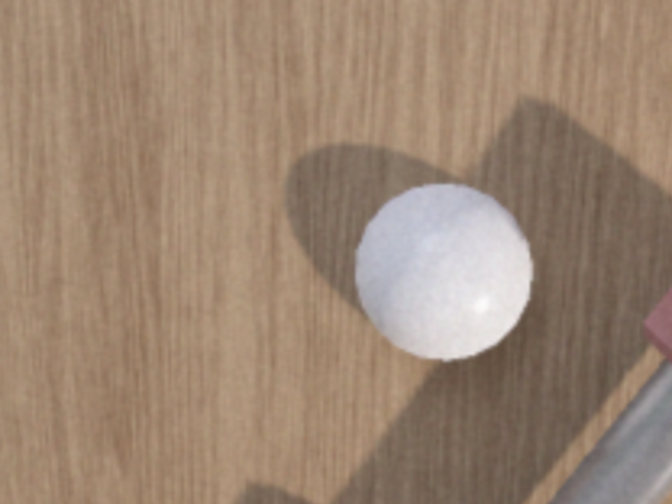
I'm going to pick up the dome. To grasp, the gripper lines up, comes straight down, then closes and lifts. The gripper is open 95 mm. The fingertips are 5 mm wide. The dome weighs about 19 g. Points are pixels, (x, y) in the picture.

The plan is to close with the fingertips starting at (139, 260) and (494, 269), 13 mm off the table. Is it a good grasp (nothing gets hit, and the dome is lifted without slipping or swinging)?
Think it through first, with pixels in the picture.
Way in: a finger hits the dome at (495, 281).
Answer: No
